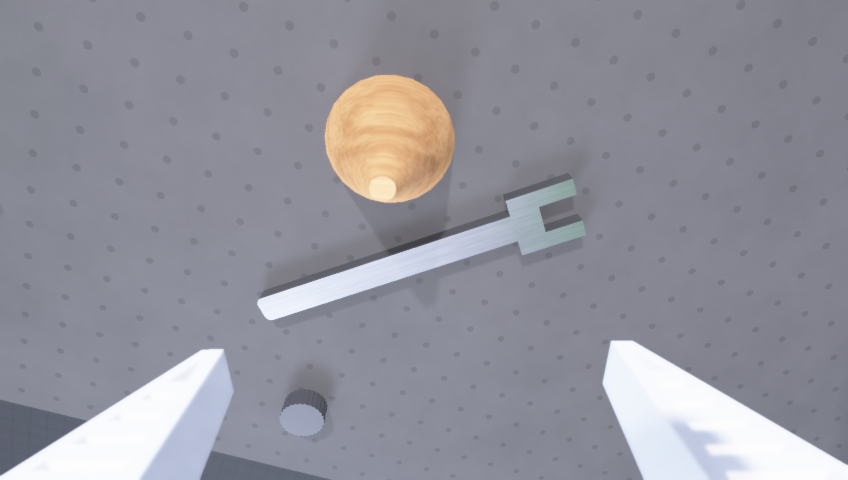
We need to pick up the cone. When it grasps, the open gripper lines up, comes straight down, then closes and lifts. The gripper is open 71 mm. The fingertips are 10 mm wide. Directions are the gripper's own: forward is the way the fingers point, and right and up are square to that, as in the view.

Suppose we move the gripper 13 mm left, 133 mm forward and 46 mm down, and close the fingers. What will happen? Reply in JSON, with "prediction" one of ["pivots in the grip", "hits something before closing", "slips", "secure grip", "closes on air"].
{"prediction": "closes on air"}

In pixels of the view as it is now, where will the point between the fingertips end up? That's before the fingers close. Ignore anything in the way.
(390, 253)
